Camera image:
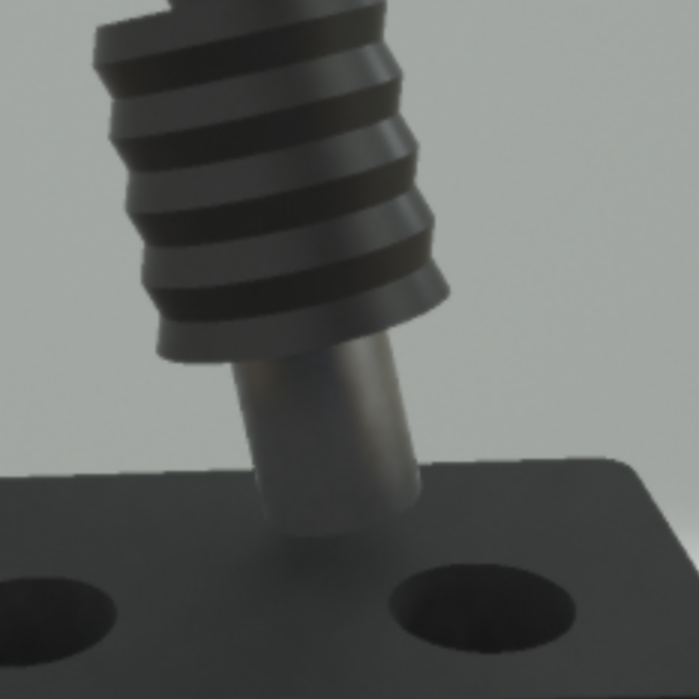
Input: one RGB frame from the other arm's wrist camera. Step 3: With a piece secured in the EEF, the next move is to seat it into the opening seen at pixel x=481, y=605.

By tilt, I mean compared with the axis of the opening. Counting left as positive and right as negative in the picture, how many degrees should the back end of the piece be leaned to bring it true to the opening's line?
-11°
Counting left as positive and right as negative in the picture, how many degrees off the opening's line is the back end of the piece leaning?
11°
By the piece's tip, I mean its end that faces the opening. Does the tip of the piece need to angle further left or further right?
Further left
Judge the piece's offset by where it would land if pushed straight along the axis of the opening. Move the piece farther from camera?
No
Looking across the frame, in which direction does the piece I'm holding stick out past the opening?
To the left.
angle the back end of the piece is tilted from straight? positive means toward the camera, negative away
-5°
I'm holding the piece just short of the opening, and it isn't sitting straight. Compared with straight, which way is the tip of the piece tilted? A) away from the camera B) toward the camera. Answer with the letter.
B
